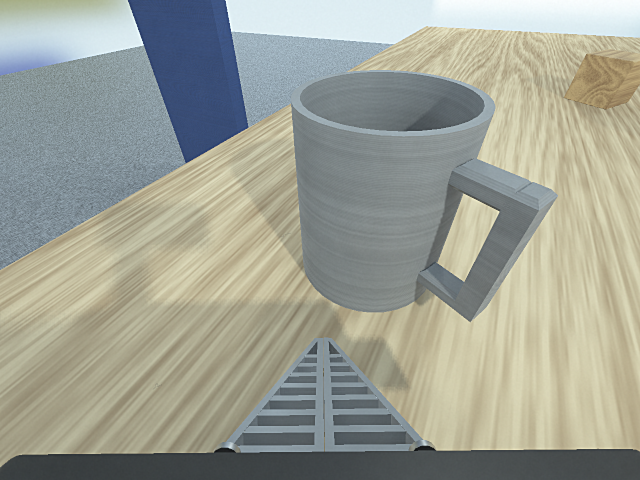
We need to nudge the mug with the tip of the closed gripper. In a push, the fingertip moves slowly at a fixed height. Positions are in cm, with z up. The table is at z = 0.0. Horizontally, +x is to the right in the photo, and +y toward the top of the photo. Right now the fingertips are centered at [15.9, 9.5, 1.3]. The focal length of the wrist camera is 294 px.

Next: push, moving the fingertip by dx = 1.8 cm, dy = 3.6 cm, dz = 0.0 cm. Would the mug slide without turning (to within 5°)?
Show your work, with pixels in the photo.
The push goes from [323, 347] to [357, 279].
In the photo, it goes mostly up.
The center of mass is at [382, 210]. Projected to the push's height, it's at [376, 248].
The push's line passes through the center of mass.
Pushing up, through the center of mass, slides it with almost no turn.
Answer: Yes.
